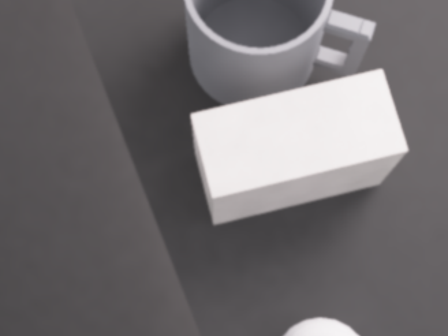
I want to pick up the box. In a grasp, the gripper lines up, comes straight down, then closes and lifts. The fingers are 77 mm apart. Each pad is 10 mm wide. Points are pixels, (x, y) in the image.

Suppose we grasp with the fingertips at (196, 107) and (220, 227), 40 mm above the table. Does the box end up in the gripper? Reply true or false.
true
